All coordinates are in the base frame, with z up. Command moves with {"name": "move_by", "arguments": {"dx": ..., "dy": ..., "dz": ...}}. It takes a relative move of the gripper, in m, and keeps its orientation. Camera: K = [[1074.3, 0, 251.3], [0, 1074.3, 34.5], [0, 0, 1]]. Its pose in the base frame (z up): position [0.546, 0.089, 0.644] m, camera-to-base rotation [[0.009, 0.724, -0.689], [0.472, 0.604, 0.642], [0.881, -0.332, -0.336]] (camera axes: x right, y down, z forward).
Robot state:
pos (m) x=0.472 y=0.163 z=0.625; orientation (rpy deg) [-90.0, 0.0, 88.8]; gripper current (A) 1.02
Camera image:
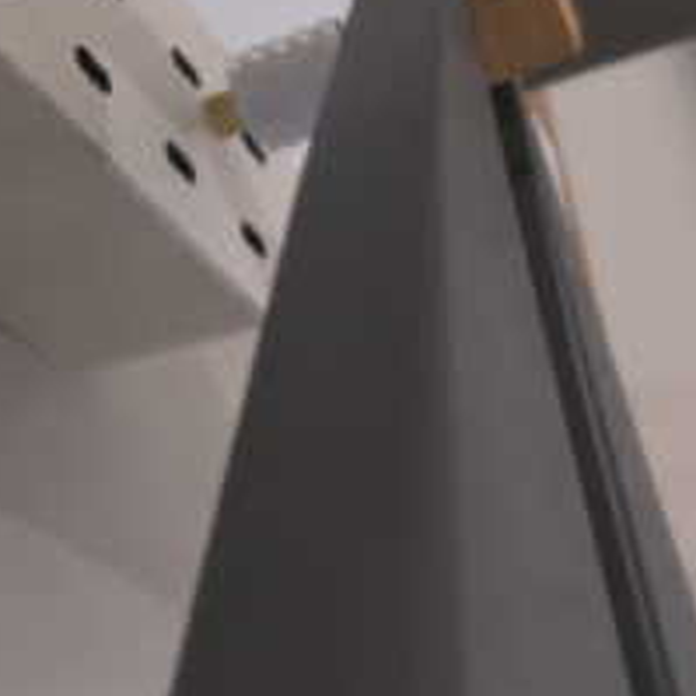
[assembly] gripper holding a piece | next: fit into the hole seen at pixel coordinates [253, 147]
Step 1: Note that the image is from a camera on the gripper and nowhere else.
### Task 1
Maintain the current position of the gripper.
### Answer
{"name": "move_by", "arguments": {"dx": 0.000, "dy": 0.000, "dz": 0.000}}
